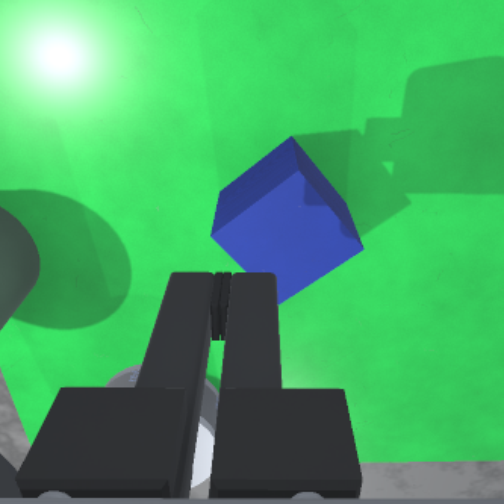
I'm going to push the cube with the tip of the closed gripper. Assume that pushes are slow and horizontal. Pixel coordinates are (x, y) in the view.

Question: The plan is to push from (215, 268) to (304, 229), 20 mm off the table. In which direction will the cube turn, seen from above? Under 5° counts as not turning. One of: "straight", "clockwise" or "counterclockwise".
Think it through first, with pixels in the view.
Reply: In the view, it goes mostly right.
The center of mass is at (285, 217).
The push's line passes below the center of mass.
Pushing right, below the center of mass, turns it counterclockwise.
Answer: counterclockwise
